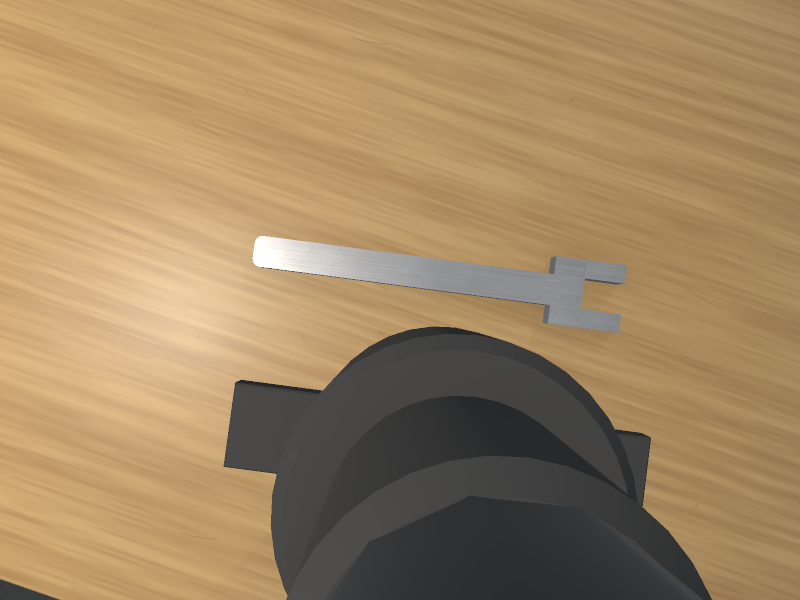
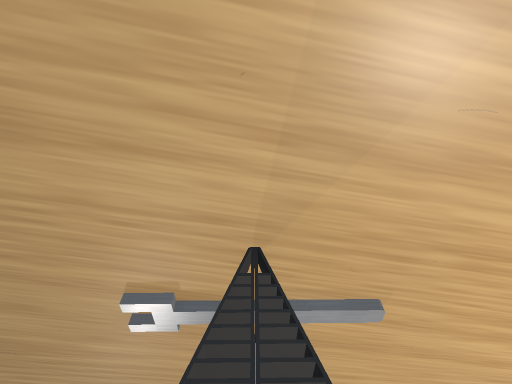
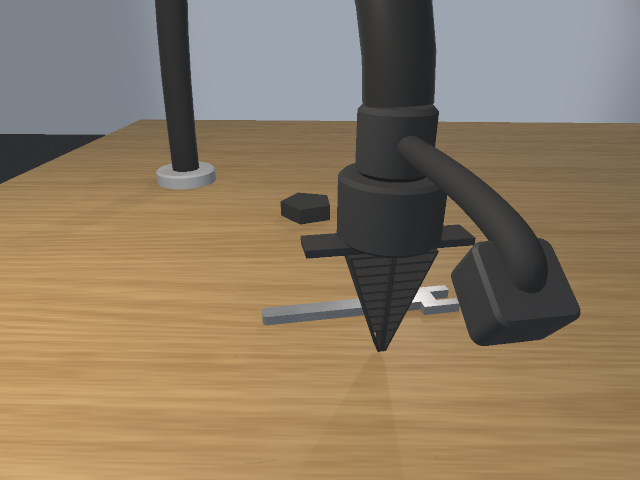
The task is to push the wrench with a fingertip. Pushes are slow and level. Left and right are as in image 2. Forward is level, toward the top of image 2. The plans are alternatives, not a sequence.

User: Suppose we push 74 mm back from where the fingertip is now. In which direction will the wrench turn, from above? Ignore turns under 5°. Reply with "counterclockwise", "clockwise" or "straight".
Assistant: clockwise

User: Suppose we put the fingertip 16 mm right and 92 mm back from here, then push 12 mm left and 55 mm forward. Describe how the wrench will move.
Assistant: It slides, and turns counterclockwise by about 20° (seen from above).

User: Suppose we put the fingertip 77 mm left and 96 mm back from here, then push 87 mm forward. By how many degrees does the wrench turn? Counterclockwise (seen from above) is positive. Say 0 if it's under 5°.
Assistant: -34

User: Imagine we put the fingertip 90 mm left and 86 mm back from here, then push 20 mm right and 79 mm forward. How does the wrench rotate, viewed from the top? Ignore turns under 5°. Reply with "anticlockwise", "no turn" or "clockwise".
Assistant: clockwise

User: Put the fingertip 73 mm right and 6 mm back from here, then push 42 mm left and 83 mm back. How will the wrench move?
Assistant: It slides, and turns clockwise by about 30° (seen from above).

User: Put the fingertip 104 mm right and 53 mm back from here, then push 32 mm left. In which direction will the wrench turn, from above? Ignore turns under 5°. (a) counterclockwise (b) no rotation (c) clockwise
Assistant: b

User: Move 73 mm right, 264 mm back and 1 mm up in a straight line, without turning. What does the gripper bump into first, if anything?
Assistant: The wrench

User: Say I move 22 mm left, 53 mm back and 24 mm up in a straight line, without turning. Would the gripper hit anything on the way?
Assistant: No.

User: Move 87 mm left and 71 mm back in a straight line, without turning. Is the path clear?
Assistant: No

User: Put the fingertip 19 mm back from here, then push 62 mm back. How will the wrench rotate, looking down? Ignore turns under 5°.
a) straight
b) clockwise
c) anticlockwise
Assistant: b

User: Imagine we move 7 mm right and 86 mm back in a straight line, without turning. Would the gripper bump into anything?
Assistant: Yes

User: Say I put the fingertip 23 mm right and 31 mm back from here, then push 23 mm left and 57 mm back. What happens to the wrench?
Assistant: It slides, and turns clockwise by about 35° (seen from above).

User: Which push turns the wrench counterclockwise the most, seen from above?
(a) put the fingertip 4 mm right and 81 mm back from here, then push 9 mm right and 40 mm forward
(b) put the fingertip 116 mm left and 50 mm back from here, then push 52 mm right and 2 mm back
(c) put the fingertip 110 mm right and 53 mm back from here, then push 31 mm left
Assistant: (a)
